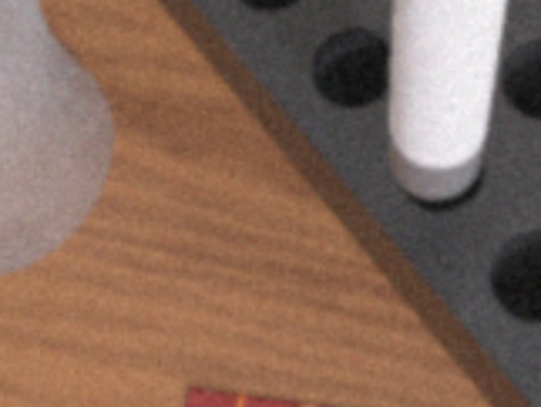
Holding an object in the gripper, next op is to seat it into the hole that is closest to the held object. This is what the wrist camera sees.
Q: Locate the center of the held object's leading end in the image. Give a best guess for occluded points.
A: [434, 156]

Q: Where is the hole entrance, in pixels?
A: [440, 166]

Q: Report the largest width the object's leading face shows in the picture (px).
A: 76 px

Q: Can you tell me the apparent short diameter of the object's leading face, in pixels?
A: 72 px

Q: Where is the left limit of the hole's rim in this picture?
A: [397, 170]

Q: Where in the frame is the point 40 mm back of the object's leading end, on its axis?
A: [448, 7]

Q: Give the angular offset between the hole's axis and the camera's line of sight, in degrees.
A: 16°

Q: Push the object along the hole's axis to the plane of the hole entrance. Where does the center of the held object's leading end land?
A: [438, 201]

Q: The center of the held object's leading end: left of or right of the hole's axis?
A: Left

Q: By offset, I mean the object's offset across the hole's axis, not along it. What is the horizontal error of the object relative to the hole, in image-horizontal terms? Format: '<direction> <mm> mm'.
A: left 0.8 mm

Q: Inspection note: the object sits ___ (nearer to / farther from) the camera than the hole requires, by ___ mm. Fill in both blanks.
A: Nearer to, 4.8 mm

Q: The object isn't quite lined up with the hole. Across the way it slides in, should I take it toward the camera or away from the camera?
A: away

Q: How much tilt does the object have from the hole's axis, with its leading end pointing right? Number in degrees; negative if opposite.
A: -4

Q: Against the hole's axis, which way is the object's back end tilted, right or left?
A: Right

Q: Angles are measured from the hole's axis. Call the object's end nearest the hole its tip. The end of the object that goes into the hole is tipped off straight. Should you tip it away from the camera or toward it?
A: away
